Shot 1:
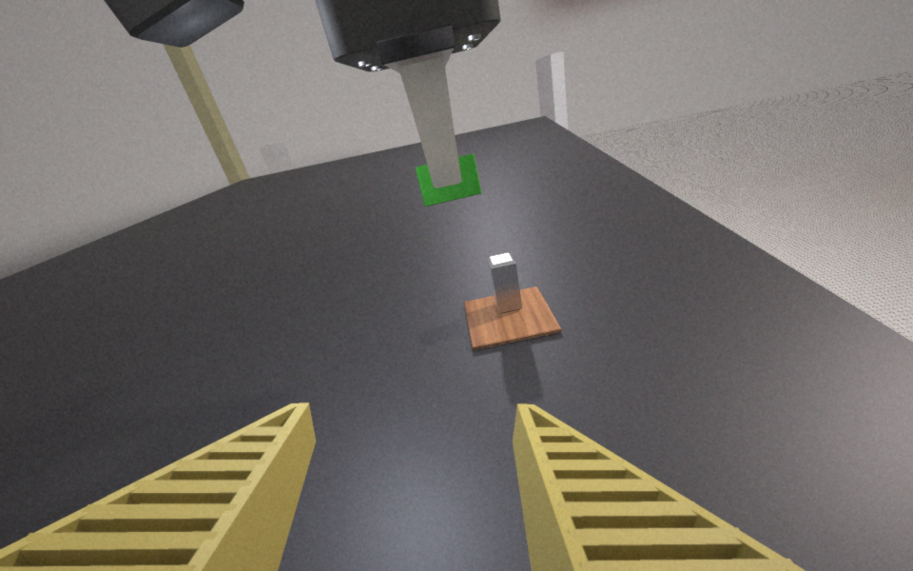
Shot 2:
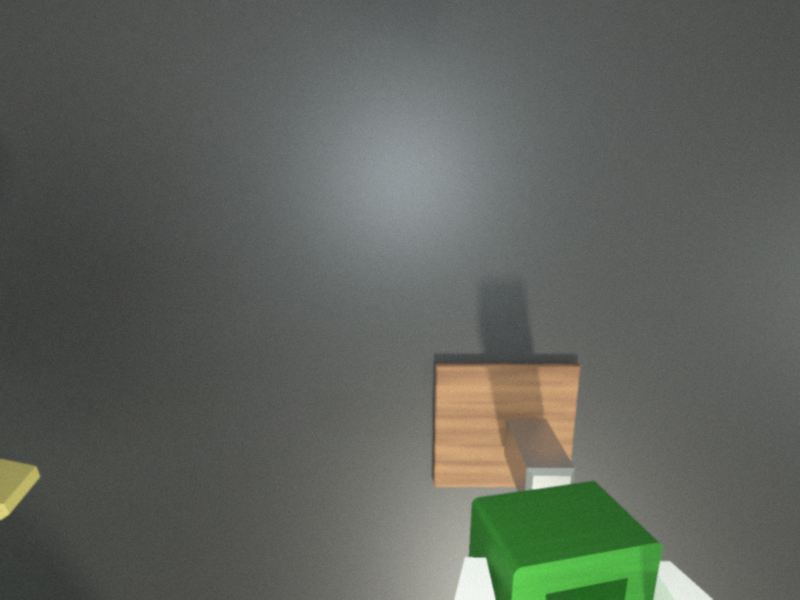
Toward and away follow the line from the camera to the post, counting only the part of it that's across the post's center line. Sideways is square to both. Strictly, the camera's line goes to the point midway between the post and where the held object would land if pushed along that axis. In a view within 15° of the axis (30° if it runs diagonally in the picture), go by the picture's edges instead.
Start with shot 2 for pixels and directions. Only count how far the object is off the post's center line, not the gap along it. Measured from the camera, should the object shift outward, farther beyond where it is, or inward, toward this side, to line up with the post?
Outward
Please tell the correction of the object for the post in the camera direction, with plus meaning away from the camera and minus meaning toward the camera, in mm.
+26.7 mm
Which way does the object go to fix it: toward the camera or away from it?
Away from the camera, 26.7 mm.
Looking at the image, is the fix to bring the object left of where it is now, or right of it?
The fix is to bring it right.
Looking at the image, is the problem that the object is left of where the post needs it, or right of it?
It's left of it.
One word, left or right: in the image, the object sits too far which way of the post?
left
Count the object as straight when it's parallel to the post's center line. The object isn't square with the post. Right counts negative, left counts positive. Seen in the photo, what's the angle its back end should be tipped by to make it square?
13°
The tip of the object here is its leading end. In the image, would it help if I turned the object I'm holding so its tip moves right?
Yes
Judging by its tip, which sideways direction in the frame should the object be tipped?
Right
